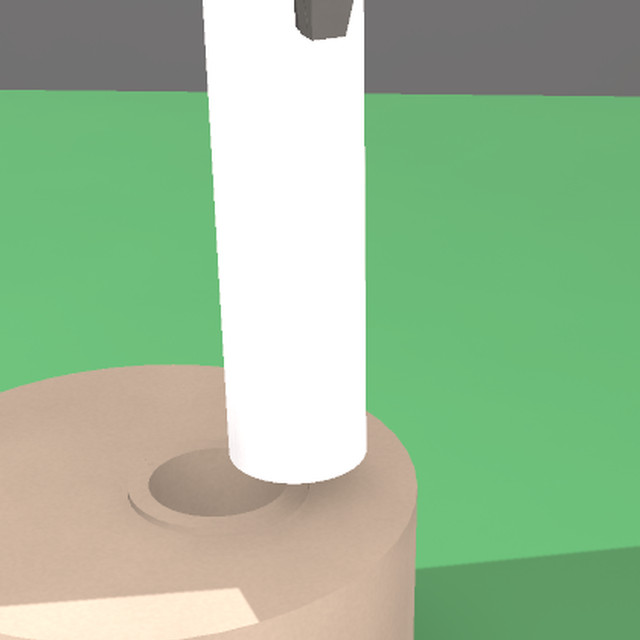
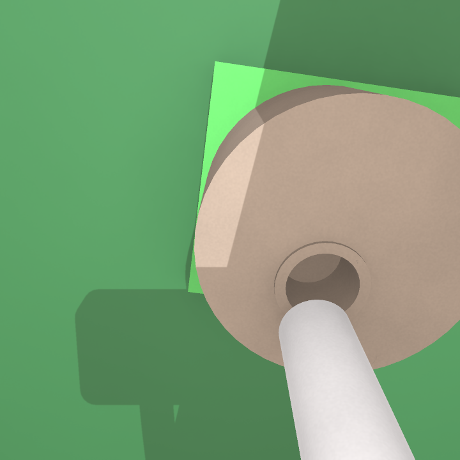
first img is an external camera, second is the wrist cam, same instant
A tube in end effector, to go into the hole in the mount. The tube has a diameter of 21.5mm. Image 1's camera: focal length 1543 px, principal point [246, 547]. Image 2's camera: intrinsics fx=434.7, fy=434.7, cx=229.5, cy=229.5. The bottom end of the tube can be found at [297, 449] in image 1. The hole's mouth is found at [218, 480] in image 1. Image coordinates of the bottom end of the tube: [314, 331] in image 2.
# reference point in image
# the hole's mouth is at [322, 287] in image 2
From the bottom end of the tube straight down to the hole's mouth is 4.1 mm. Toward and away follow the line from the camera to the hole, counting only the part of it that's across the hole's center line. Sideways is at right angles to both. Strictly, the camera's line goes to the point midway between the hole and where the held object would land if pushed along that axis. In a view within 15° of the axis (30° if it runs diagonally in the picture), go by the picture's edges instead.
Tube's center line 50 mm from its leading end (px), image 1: [287, 134]
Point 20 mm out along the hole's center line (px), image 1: [211, 365]
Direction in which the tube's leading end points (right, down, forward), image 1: [0.05, 0.85, 0.53]
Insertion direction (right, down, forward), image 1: [0.04, 0.85, 0.53]
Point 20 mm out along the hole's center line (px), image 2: [337, 325]
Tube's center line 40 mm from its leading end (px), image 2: [348, 438]
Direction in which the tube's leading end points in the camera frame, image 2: [0.00, -0.35, 0.94]
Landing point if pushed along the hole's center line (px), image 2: [312, 323]
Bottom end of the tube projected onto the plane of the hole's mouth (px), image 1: [298, 472]

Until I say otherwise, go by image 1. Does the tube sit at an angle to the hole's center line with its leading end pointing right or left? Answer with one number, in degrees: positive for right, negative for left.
1

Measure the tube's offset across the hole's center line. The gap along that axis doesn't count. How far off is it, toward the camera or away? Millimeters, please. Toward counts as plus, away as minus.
-1.8 mm

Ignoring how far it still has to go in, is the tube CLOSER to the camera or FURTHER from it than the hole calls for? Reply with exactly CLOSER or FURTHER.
FURTHER

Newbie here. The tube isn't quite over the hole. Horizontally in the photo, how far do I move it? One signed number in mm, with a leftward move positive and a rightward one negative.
+12.7 mm

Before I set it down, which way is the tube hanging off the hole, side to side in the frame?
Right
